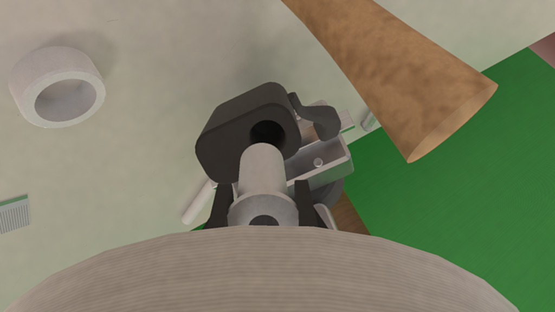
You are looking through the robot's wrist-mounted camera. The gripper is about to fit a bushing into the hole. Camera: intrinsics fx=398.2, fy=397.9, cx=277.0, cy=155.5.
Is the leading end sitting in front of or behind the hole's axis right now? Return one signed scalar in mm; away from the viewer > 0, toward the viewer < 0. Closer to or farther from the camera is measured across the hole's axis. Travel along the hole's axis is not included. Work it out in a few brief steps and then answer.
Leading end at (261, 162), hole at (267, 137)
Gap along the axis ≈ 24.8 mm
Pushed straight in, it lands at (262, 138)
Its miss has a component of 0.3 px away from the viewer
Scale that way ≈ 2.73 px/mm
Offset = 0.3 / 2.73 = 0.1 mm
Final answer: 0.1
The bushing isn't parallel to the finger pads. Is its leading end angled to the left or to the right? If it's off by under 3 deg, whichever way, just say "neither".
neither
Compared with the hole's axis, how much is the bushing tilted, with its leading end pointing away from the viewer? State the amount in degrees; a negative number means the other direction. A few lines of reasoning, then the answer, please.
Leading end at (261, 162)
30 mm back along its center line: (263, 221)
If it were straight, that would be at (259, 210)
The difference has a component of 11.1 px away from the viewer
At about 4.01 px/mm, that's 11.1 / 4.01 = 2.8 mm
Its back end leans asin(2.8 / 30) = 5° that way, so its leading end points toward the viewer
Final answer: -5
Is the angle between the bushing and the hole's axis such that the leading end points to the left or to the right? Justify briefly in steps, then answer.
Leading end at (261, 162)
30 mm back along its center line: (263, 221)
If it were straight, that would be at (259, 210)
The difference has a component of 4.1 px to the right
At about 4.5 px/mm, that's 4.1 / 4.5 = 0.9 mm
Its back end leans asin(0.9 / 30) = 2° that way, so its leading end points to the left
Final answer: Left
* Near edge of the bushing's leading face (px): (262, 143)
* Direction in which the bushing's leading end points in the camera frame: [-0.05, -0.42, 0.91]
